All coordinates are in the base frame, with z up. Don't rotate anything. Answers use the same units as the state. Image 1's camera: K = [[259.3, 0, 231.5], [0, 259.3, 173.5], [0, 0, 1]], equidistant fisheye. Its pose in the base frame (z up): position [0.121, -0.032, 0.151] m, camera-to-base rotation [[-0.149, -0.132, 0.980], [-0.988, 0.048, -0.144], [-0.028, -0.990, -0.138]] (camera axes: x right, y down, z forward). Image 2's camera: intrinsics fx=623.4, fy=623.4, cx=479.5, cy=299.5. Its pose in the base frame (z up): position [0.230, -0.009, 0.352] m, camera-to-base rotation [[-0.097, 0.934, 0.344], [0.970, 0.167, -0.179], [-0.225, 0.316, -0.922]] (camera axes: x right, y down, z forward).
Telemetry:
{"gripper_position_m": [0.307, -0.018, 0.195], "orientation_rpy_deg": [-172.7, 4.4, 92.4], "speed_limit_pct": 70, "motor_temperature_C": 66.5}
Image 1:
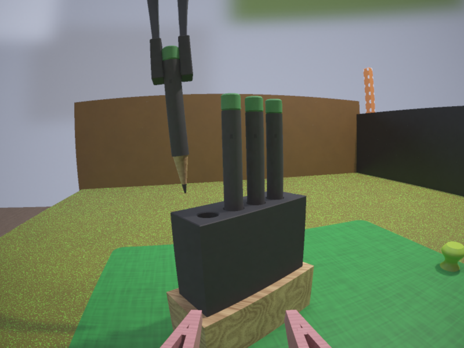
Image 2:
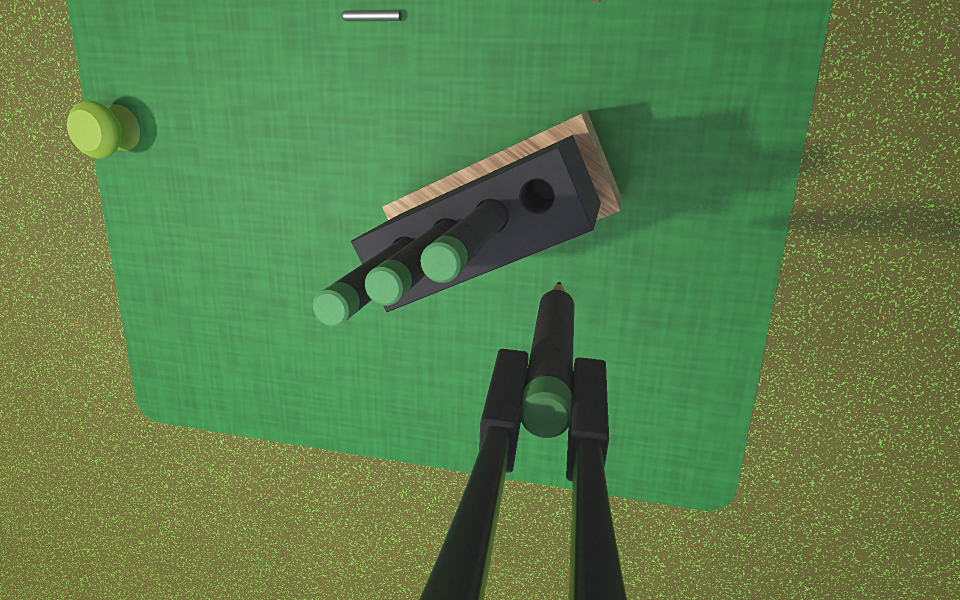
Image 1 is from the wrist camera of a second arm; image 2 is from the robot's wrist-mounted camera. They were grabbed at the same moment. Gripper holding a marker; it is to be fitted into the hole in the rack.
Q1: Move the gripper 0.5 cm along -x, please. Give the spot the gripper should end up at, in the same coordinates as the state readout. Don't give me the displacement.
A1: [0.302, -0.018, 0.195]
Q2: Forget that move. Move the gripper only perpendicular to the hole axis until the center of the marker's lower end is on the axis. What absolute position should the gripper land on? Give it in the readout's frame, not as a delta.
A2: [0.275, -0.032, 0.195]
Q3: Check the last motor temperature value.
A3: 66.5 C
